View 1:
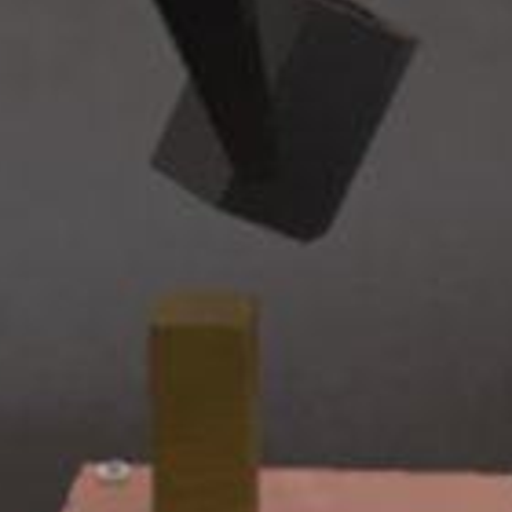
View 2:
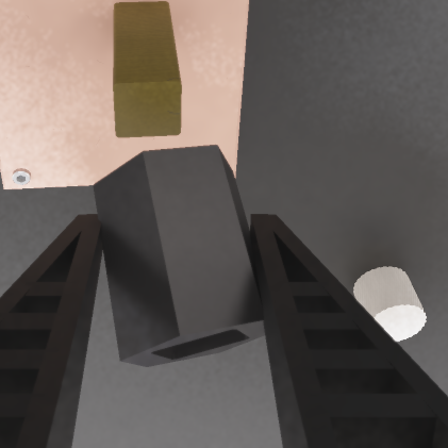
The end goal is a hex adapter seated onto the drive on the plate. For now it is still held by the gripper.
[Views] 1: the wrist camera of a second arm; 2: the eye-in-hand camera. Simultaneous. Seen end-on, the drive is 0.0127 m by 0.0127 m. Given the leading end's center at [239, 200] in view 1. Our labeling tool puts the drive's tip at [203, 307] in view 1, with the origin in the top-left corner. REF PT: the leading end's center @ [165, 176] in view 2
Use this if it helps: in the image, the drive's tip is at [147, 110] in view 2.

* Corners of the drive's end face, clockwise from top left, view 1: [160, 289], [258, 292], [248, 326], [146, 324]
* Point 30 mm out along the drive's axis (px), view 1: [199, 76]
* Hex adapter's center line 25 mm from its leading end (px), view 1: [324, 20]
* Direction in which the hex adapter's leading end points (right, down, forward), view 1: [-0.43, 0.89, 0.15]
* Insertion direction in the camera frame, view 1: [-0.01, 0.95, 0.31]
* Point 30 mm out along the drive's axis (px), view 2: [156, 229]
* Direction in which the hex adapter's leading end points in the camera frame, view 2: [-0.21, -0.82, 0.53]
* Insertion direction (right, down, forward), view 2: [-0.08, -0.53, 0.85]
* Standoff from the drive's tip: 14 mm
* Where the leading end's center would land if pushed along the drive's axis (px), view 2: [160, 128]
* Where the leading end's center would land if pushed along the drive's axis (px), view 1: [240, 302]
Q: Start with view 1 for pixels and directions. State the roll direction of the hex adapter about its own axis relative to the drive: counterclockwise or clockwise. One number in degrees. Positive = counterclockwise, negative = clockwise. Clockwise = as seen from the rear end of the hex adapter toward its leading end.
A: 20
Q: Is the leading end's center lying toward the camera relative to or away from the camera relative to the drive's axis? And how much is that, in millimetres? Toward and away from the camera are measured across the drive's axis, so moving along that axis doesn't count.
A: Away, 2 mm
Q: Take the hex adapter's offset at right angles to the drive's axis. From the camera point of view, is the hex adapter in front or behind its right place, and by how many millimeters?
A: Behind, 2 mm
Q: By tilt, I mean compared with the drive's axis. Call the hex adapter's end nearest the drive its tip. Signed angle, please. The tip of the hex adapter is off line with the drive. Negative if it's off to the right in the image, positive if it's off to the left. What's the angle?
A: 25°
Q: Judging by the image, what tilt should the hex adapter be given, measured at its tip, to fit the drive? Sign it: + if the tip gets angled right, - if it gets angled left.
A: 25°
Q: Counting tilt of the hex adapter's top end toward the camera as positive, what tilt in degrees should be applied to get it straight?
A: 6°
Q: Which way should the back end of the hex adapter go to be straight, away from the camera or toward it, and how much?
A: Toward the camera, 6 degrees.
